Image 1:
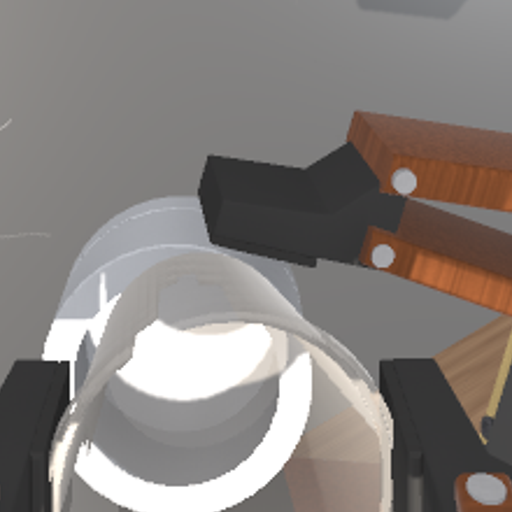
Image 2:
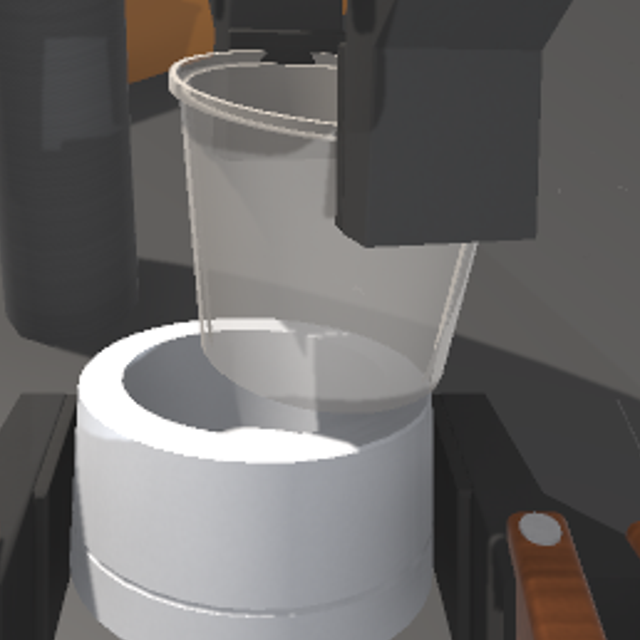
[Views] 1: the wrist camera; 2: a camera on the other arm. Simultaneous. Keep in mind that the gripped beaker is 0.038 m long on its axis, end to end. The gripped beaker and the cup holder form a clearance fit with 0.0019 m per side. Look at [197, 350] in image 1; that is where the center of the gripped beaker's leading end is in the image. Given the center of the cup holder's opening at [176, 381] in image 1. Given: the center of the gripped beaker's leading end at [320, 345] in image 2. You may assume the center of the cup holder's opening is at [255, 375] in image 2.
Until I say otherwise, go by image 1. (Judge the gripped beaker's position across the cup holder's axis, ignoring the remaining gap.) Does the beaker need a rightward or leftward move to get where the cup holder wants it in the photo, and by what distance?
Leftward, 3.5 mm
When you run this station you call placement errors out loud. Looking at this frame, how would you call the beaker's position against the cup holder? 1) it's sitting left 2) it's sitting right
2
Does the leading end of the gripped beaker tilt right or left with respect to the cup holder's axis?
left
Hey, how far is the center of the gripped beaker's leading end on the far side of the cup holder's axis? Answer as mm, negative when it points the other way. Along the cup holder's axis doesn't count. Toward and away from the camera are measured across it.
-9.0
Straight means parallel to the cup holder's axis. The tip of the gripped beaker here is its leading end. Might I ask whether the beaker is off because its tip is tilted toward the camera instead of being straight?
No
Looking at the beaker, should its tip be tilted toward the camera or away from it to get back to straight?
toward
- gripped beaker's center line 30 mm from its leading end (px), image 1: [218, 459]
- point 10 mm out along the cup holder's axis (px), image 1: [173, 416]
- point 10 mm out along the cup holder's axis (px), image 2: [256, 303]
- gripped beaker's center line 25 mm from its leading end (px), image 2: [334, 174]
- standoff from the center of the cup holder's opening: 4.9 mm
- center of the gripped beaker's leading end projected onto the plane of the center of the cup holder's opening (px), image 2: [319, 380]
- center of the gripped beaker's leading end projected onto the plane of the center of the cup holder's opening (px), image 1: [197, 335]
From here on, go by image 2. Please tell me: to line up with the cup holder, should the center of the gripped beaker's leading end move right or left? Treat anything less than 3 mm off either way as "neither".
left
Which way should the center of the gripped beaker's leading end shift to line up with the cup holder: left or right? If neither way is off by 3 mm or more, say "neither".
left
